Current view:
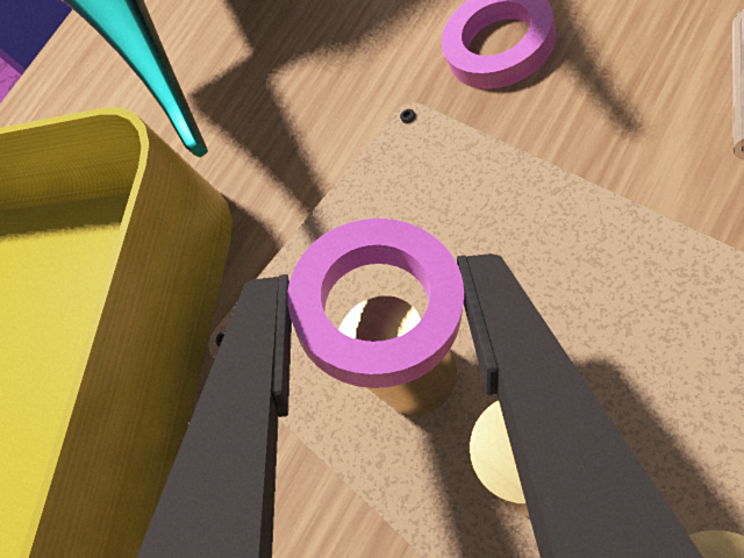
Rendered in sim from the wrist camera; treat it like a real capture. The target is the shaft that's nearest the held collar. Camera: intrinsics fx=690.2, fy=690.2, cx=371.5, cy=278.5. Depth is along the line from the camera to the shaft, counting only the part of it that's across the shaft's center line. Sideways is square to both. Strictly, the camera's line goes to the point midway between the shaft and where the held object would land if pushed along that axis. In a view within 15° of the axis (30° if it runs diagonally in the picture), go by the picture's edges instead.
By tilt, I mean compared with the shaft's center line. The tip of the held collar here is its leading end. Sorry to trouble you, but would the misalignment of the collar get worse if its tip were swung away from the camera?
Yes
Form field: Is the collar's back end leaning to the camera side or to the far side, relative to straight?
The back end leans 11° to the camera side.
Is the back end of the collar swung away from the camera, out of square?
No
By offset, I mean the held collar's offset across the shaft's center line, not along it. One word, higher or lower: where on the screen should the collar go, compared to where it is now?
lower
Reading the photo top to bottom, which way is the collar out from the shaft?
Toward the top
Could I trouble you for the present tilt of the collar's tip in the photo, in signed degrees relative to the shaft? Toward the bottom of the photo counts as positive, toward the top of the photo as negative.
+16°
